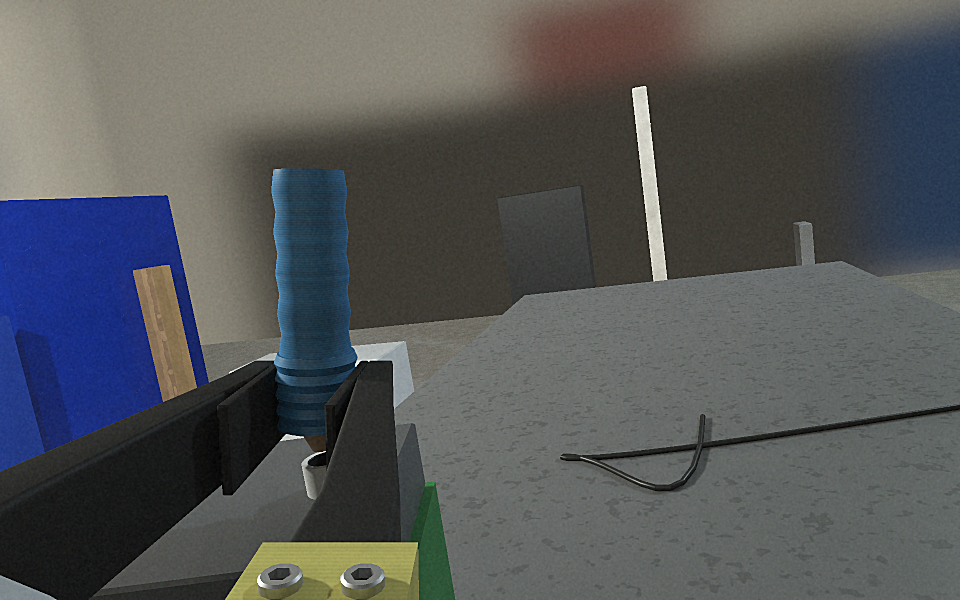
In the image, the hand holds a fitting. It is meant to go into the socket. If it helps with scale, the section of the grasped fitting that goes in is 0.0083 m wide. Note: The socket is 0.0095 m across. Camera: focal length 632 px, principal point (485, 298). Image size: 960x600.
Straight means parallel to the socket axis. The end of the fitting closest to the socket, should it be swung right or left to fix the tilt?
It should be swung right.
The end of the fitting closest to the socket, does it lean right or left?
It leans left.
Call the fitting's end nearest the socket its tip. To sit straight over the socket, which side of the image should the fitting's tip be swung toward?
Right
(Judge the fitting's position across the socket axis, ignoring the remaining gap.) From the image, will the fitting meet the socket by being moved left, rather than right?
No
